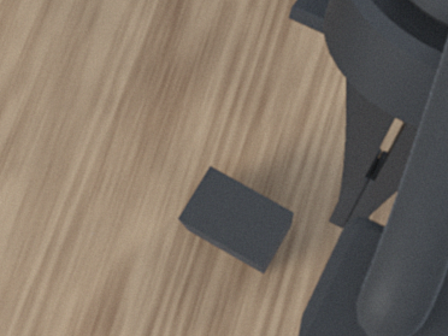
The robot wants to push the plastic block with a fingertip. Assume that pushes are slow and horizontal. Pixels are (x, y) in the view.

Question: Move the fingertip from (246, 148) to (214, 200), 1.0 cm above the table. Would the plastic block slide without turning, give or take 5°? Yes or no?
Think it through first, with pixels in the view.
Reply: In the view, it goes mostly down.
The center of mass is at (238, 222).
The push's line passes left of the center of mass.
Pushing down, left of the center of mass, turns it counterclockwise.
Answer: No
